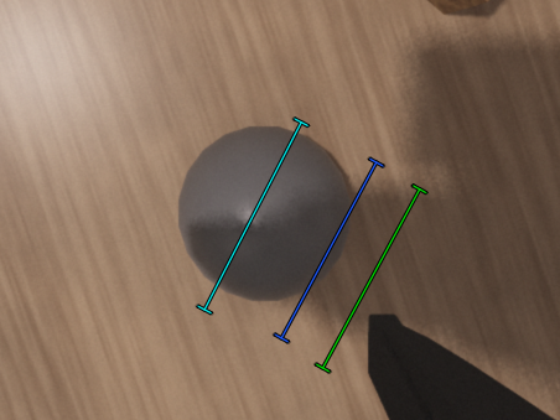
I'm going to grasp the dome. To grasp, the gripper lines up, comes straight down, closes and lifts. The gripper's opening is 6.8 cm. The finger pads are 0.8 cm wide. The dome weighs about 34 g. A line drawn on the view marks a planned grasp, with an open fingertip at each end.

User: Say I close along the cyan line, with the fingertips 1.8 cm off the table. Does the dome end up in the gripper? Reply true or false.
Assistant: false
